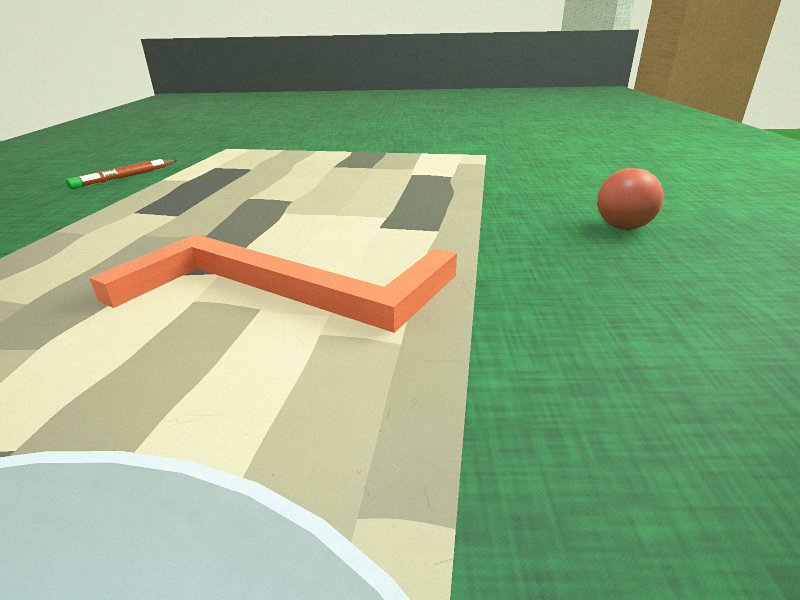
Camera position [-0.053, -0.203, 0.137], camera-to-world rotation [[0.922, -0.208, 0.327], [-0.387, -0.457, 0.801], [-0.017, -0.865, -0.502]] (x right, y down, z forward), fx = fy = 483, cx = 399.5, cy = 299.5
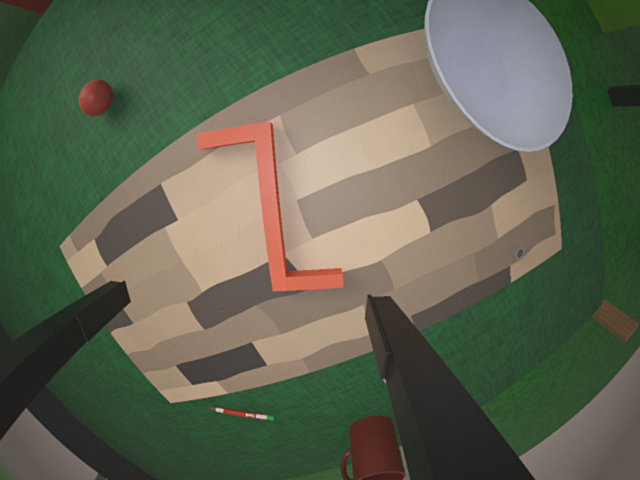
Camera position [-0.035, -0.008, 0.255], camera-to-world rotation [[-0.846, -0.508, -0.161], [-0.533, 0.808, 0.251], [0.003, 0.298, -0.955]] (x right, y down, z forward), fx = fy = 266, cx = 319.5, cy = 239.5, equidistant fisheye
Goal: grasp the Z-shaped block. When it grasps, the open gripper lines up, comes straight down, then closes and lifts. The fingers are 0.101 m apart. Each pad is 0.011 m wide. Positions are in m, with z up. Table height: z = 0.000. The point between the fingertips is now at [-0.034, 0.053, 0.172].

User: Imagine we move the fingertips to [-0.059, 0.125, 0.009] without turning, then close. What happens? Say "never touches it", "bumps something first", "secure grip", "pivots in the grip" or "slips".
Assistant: bumps something first

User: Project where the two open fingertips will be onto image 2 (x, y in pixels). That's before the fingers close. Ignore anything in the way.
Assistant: [225, 281] and [319, 285]

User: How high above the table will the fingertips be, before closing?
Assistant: 0.009 m
